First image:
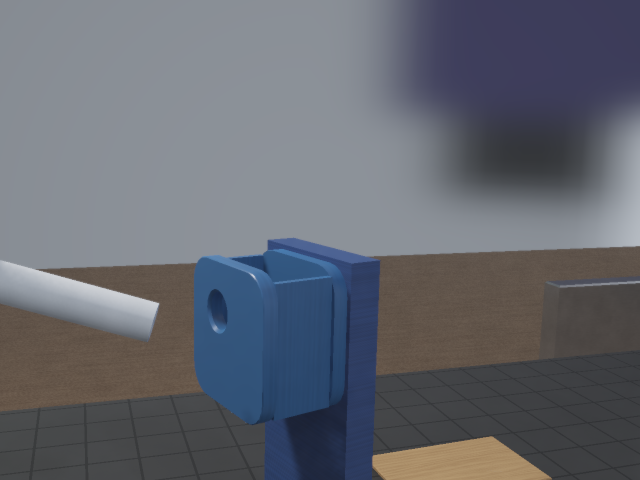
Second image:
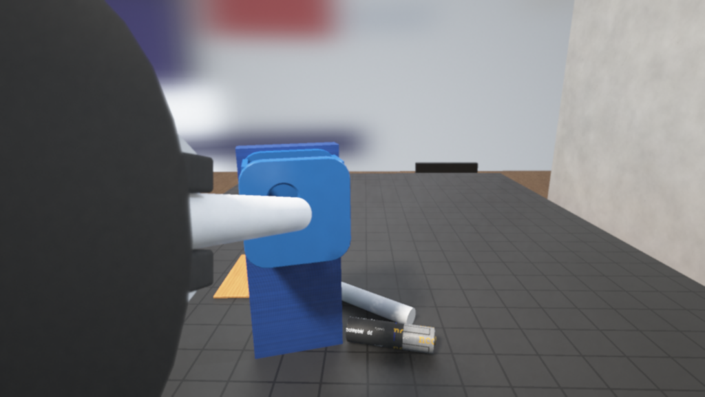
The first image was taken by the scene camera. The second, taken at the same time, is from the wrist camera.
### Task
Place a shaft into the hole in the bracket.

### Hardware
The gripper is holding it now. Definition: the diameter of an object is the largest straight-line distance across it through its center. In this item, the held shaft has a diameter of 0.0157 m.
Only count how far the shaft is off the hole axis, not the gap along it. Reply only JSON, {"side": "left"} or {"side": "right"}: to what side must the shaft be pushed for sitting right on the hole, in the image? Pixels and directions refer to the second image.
{"side": "left"}
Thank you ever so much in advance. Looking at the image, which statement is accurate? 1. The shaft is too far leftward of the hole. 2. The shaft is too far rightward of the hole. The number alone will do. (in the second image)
2
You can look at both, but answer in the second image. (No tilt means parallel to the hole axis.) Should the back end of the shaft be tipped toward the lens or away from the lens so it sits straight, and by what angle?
Away from the lens, 24°
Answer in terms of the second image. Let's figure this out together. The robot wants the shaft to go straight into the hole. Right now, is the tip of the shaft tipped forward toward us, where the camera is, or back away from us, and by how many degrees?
Back away from us, 24 degrees.
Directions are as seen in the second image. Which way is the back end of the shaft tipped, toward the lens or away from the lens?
Toward the lens
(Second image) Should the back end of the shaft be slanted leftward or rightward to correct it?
It should be slanted rightward.
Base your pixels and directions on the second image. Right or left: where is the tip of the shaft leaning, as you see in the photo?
right
